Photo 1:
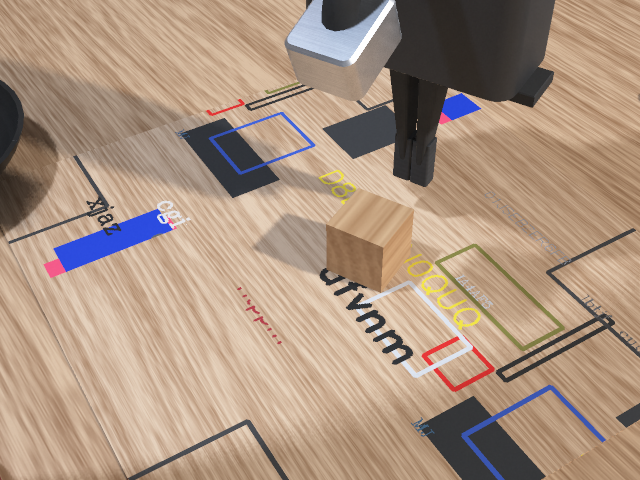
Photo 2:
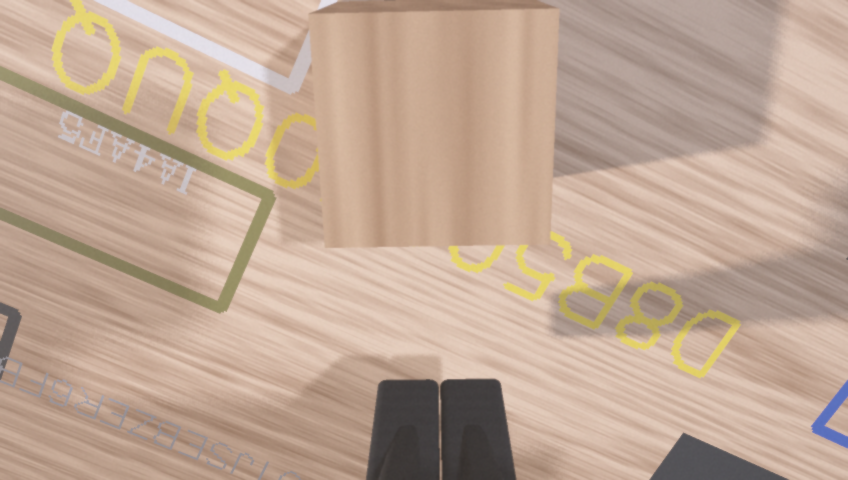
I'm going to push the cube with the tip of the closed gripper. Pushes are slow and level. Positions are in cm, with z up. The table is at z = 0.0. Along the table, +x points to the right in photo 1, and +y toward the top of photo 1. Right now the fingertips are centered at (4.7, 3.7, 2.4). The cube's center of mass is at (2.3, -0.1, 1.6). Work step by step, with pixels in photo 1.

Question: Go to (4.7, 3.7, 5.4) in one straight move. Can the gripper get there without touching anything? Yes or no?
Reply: Path of the gripper's tip: (412, 176) to (416, 129)
Height above the table: 2.4 cm to 5.4 cm
Nothing is in the way.
Answer: Yes
